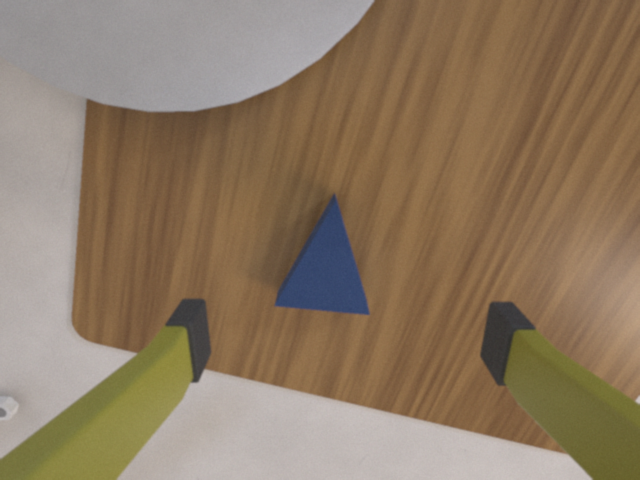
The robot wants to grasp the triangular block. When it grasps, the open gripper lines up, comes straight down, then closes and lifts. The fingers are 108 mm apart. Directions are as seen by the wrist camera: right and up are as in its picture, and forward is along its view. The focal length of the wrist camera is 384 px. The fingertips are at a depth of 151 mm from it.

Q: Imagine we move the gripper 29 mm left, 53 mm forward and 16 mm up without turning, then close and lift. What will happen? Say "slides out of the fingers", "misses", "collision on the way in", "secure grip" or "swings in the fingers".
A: secure grip

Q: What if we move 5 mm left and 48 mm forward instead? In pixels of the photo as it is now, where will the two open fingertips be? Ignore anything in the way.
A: (225, 306) and (434, 308)

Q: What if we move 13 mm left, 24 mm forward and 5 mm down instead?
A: (196, 326) and (432, 329)

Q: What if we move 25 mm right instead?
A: (271, 327) and (546, 329)

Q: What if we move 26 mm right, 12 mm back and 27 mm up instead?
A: (272, 260) and (571, 263)

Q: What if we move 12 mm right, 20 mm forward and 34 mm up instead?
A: (248, 240) and (490, 242)

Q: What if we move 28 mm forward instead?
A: (226, 313) and (458, 315)

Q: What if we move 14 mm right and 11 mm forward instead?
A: (250, 321) and (506, 323)

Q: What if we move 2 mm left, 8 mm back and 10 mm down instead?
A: (198, 358) and (488, 361)
